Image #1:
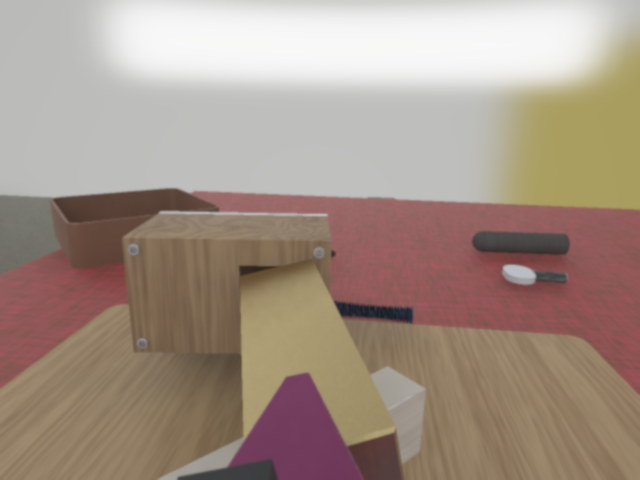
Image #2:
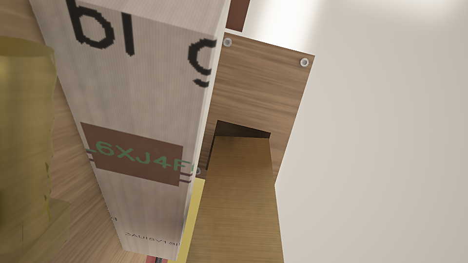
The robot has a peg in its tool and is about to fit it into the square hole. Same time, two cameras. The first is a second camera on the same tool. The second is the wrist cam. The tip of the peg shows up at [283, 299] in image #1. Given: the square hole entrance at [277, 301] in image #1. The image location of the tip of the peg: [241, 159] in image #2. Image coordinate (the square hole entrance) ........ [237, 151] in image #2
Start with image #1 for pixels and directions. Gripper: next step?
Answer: Swing the peg's tail end 9° to the left, pivoting on its tip. Roll it 12° clockwise, as seen from its tail end. Shift the peg 2.8 mm to the left and 3.6 mm further from the camera. Then slide it straight in.
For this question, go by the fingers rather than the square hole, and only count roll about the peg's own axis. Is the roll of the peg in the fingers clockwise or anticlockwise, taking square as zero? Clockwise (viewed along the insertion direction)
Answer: Clockwise
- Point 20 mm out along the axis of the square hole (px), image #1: [274, 320]
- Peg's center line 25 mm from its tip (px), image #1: [289, 324]
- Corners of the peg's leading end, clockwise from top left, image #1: [242, 276], [310, 260], [322, 320], [257, 337]
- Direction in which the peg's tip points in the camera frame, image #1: [-0.17, -0.27, 0.95]
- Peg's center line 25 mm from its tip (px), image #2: [239, 181]
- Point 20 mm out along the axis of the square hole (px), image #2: [237, 162]
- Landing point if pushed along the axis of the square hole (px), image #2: [240, 157]
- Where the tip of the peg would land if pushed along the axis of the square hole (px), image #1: [284, 295]
